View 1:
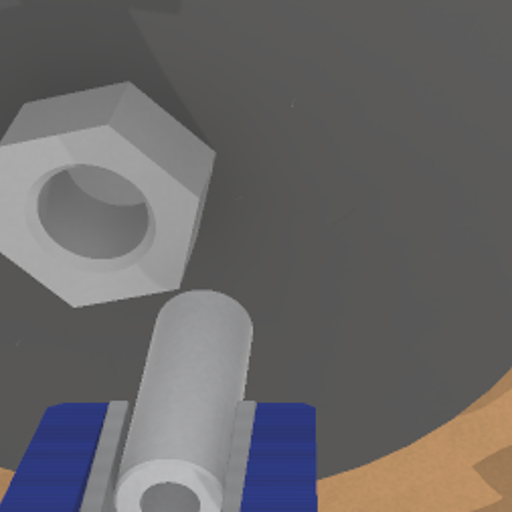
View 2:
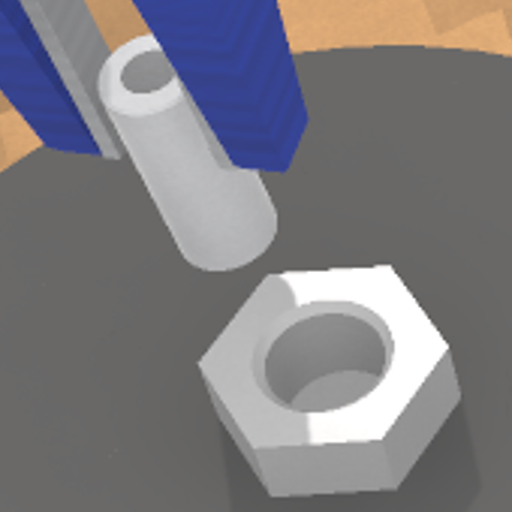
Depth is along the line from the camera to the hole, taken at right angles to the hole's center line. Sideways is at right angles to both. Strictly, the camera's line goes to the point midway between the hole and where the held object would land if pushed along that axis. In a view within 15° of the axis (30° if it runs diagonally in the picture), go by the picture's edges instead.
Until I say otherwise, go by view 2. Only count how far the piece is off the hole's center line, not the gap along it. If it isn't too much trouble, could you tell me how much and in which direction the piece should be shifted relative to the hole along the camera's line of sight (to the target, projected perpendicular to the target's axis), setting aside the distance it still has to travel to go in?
16.7 mm toward the camera

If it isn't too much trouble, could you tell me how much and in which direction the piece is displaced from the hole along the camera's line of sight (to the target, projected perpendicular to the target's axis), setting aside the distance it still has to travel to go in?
16.7 mm away from the camera

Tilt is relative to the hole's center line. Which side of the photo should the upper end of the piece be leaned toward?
The right.

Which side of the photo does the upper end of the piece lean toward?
The left.

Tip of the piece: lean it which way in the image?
Left

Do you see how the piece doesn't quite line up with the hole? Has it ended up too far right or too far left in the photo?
It's ended up too far left.
